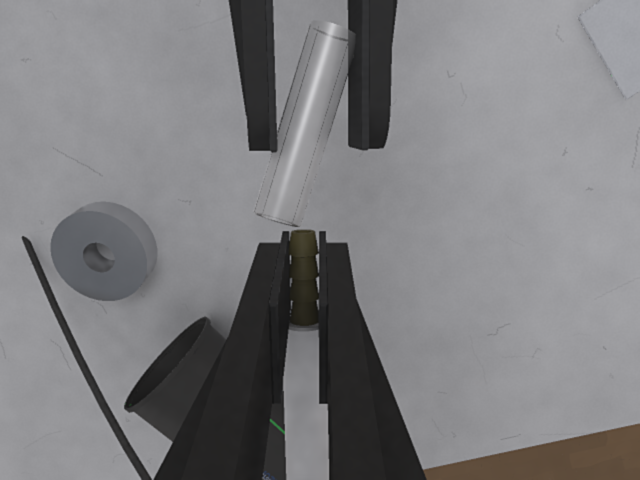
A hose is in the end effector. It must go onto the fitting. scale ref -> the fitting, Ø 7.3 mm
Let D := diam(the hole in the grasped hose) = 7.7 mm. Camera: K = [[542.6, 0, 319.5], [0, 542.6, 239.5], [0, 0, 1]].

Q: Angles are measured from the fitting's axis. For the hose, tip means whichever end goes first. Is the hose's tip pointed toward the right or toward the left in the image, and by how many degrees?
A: Toward the left, 18°
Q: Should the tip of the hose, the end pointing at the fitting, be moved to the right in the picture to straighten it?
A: Yes
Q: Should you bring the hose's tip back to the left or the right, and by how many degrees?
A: The right, 18°
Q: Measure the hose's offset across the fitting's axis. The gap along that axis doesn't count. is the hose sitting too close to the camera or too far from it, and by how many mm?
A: too far from the camera, 5.1 mm
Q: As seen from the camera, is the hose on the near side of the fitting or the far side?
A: far
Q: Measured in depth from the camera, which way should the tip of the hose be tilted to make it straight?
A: Away from the camera
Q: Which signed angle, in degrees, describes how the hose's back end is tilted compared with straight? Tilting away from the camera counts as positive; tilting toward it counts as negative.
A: +5°
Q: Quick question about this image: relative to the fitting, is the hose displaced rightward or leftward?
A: It's displaced leftward.
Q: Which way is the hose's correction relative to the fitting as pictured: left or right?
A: Right
